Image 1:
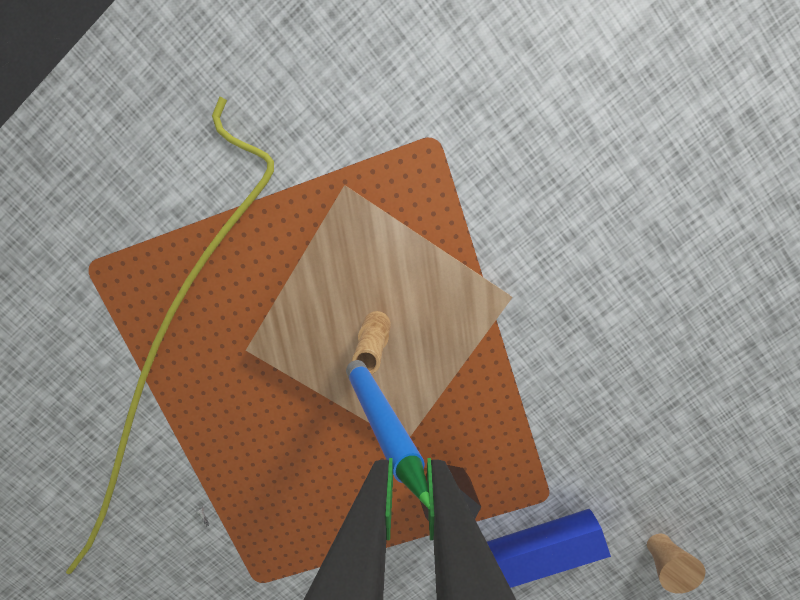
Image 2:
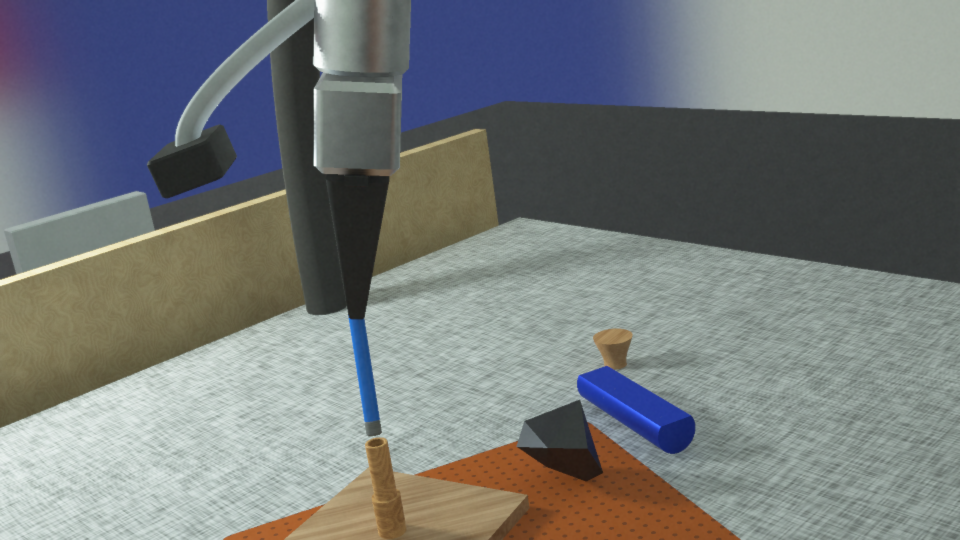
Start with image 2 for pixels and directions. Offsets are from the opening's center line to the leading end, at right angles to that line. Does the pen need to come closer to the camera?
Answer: No.
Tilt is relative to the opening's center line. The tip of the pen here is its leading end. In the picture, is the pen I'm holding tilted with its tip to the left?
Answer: Yes
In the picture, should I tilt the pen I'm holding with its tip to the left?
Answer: No
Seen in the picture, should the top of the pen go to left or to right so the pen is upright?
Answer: left
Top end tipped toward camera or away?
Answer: away
